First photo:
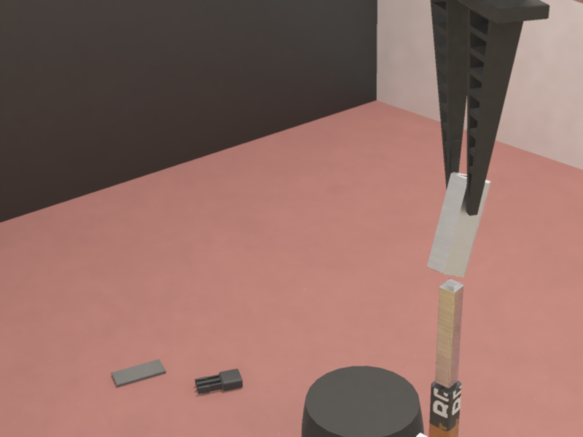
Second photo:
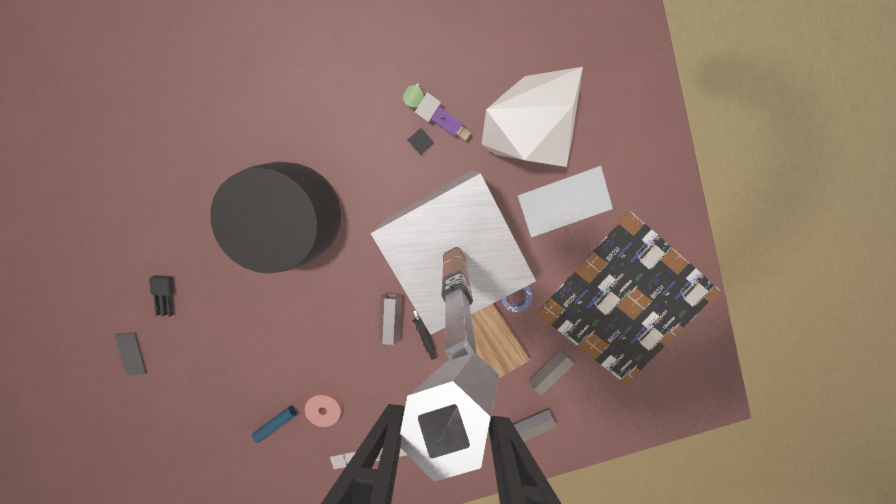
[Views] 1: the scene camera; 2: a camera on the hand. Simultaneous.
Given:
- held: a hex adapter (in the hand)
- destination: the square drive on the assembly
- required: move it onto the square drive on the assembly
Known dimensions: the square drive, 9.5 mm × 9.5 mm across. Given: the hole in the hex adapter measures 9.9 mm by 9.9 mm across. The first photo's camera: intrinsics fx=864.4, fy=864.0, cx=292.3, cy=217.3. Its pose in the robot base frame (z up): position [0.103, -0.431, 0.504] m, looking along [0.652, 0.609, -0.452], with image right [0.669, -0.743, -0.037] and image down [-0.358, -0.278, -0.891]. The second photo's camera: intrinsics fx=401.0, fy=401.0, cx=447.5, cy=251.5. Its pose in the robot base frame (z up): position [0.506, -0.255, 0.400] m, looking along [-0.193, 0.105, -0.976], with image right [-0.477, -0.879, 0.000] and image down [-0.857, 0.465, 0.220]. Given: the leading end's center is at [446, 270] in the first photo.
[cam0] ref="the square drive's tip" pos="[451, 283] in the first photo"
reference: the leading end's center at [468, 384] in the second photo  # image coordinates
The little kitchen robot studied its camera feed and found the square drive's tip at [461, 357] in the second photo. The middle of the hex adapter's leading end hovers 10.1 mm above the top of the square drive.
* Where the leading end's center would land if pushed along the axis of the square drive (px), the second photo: [467, 369]
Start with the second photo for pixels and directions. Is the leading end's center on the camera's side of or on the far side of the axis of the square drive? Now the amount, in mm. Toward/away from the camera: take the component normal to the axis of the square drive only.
Far side, 5.0 mm
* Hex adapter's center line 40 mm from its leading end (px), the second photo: [450, 418]
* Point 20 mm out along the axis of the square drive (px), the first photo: [453, 249]
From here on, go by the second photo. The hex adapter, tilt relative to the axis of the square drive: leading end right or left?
Right
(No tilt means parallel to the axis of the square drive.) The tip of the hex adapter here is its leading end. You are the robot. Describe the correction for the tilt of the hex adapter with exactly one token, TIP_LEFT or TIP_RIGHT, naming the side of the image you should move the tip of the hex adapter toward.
TIP_LEFT
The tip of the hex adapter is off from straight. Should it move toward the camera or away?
toward
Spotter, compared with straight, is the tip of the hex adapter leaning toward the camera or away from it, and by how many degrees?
Away from the camera, 19.9°
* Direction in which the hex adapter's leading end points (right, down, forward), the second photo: [0.17, 0.11, 0.98]
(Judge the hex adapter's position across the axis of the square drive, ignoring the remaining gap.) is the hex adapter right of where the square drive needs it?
yes
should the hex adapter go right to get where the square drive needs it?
no
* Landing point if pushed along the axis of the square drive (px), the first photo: [445, 287]
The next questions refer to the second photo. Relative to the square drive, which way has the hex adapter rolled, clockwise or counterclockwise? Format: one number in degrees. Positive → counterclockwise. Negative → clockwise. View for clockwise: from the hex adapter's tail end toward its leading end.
-8.0
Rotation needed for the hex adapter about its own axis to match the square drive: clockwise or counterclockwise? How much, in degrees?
Counterclockwise, 8.0°
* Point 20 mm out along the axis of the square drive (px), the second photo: [463, 387]
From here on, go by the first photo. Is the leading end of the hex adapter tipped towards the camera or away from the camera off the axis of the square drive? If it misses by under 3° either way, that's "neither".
Towards
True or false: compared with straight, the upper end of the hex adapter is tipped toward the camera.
False
